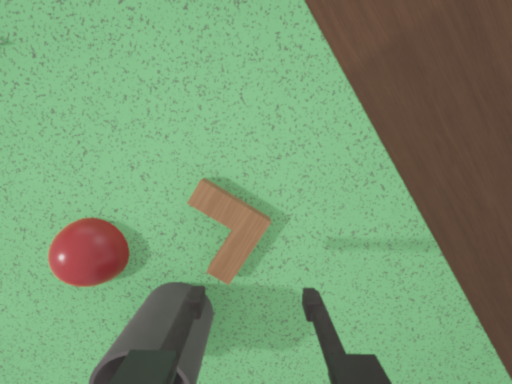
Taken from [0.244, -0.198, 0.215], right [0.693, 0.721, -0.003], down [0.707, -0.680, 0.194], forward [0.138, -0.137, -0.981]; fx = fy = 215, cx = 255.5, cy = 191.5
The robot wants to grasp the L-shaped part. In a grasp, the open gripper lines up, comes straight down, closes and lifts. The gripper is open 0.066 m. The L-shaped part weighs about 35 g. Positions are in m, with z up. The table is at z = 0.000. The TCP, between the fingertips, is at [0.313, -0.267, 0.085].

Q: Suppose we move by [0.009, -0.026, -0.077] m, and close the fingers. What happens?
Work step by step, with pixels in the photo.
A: Open fingertips: [212, 266] and [274, 267]
Their height above the table: 0.007 m
Way in: a finger hits the L-shaped part at [209, 266].
Answer: A finger hits the L-shaped part on the way in.

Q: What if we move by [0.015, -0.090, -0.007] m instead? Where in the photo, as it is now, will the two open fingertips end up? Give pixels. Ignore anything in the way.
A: [143, 370] and [227, 372]

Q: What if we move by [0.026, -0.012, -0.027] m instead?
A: [225, 301] and [304, 303]

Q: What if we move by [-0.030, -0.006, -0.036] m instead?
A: [184, 247] and [263, 248]
